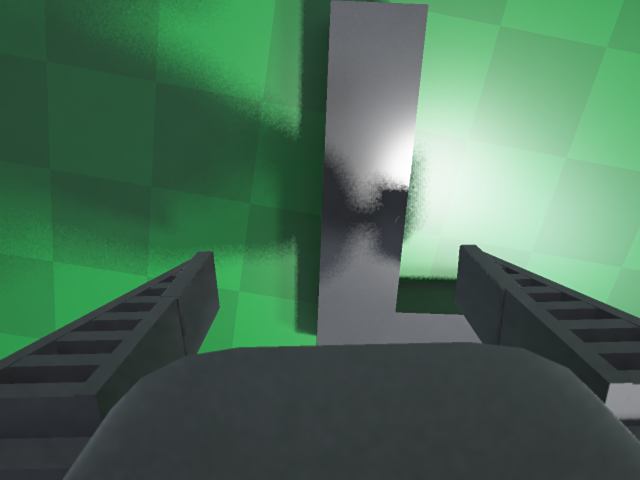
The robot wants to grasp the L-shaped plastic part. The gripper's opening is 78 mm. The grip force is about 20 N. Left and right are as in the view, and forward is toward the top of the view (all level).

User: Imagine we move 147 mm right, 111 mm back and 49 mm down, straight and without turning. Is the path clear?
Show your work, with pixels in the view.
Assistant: Path of the gripper's tip: (336, 277) to (611, 434)
Height above the table: 45 mm to -3 mm
After 64 mm, a finger hits the L-shaped plastic part at (358, 328).
Answer: No

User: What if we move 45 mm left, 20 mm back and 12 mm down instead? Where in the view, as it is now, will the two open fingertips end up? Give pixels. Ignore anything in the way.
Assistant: (107, 316) and (317, 311)

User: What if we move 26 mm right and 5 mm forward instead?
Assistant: (297, 265) and (541, 259)

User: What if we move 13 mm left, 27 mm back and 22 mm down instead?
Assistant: (204, 319) and (400, 315)

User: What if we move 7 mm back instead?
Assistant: (218, 299) and (454, 293)

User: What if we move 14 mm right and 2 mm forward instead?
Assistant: (260, 274) and (501, 268)
